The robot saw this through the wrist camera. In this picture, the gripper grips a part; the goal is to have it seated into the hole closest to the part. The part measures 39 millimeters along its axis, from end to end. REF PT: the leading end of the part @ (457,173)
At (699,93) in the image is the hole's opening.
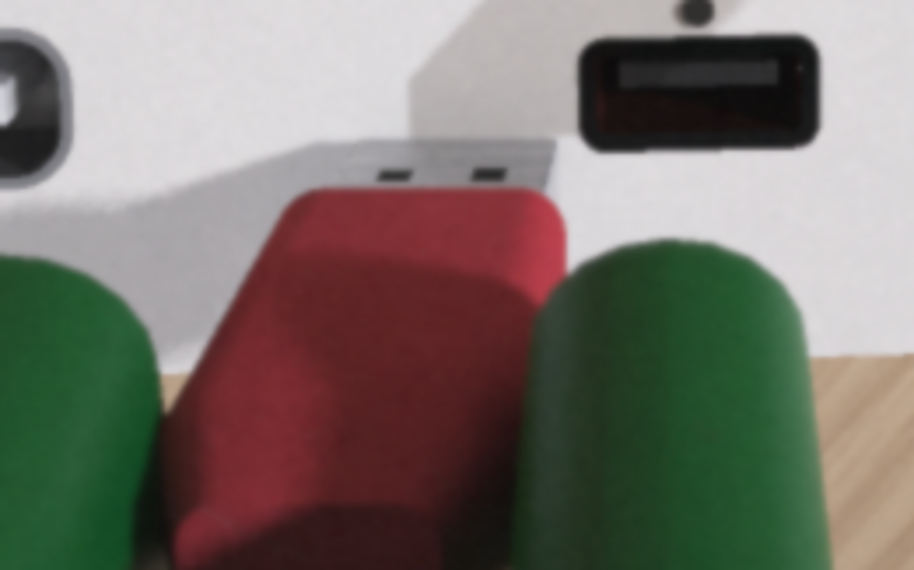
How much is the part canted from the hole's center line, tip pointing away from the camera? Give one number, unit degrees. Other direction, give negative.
0
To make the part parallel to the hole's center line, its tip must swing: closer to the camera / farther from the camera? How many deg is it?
0°
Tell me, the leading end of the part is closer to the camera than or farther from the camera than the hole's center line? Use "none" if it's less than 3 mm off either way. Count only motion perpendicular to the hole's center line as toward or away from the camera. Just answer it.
Farther
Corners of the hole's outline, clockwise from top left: (596,56), (800,52), (801,129), (598,134)
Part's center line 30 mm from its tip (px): (355,452)
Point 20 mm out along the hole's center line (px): (710,237)
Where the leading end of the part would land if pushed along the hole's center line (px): (461,159)
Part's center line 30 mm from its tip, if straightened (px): (386,451)
